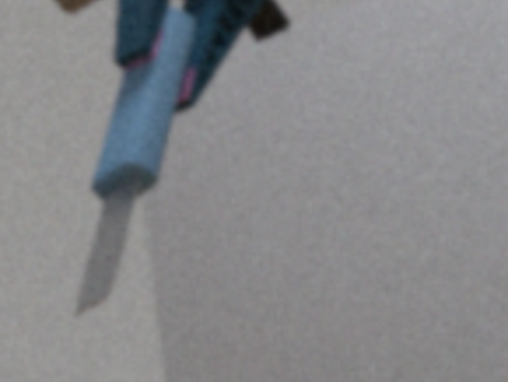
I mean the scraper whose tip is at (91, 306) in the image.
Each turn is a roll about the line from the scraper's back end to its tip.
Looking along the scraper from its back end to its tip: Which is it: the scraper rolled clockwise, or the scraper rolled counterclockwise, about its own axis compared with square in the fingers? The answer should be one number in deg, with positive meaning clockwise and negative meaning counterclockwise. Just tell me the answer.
+14
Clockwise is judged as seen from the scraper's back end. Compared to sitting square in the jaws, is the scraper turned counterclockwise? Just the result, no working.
no
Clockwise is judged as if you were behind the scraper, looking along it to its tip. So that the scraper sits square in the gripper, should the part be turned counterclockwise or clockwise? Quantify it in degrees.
14° counterclockwise
